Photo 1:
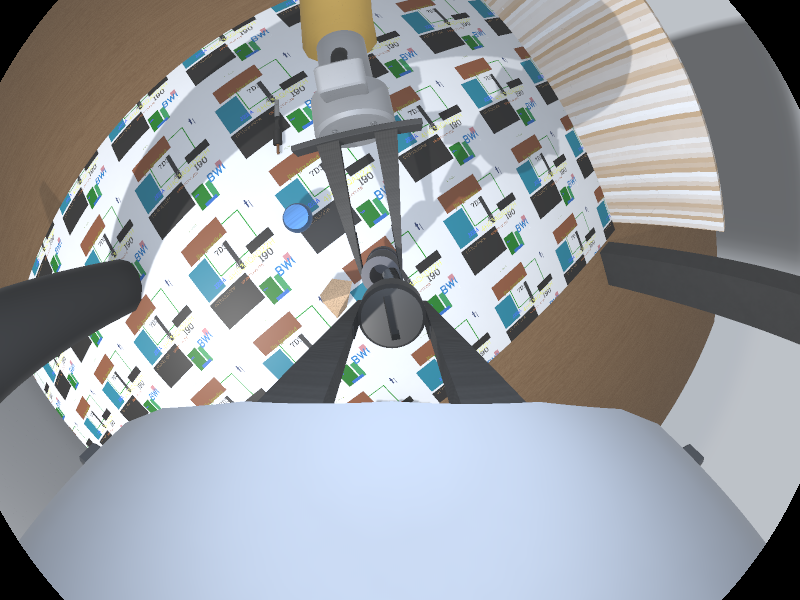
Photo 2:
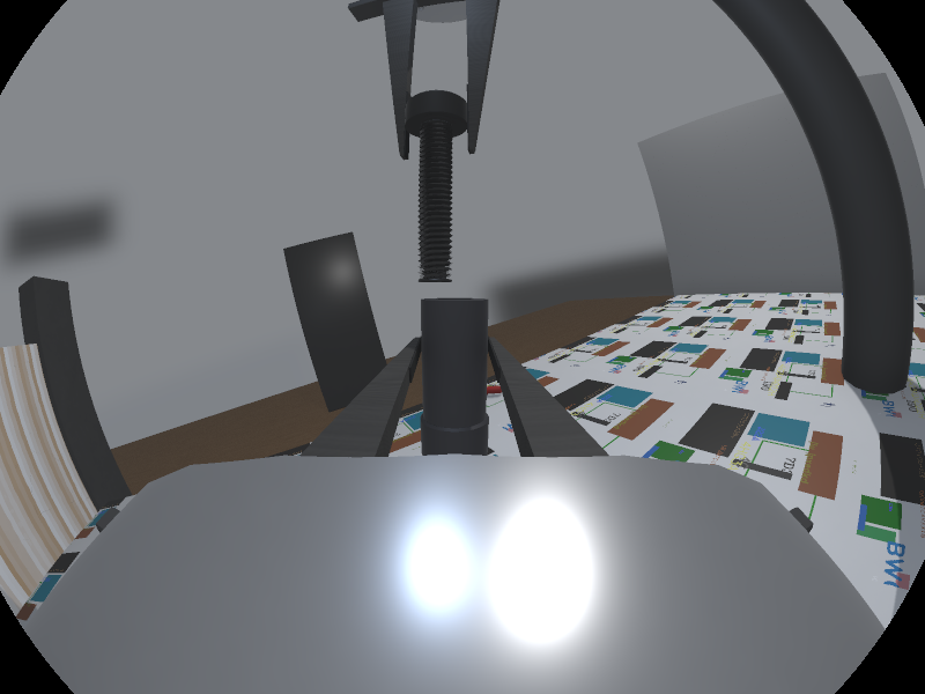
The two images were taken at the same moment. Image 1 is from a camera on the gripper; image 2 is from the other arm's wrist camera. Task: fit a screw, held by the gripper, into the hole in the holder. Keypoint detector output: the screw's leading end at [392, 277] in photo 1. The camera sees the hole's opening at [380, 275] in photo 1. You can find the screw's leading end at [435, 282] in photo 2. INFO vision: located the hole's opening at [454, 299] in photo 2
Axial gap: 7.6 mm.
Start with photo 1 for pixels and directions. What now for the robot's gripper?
Move the screw 8.9 mm to the left. Then guide it straight in.

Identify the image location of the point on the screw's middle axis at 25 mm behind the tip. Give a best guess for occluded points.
[391, 284]

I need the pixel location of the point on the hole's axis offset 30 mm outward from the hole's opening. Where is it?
[378, 283]

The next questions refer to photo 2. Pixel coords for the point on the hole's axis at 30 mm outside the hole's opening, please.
[454, 232]

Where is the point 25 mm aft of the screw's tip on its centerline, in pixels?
[435, 227]

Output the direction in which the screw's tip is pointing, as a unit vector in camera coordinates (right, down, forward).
[0.00, 0.99, 0.17]

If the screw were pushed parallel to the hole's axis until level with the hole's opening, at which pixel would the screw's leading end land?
[435, 298]

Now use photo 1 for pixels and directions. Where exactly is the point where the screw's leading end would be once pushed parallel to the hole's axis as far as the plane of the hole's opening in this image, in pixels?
[392, 275]

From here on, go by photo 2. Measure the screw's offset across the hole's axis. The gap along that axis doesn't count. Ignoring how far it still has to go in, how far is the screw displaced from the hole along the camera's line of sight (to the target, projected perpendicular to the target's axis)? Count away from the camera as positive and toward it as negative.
+1.9 mm

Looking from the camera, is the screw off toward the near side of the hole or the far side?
Far side
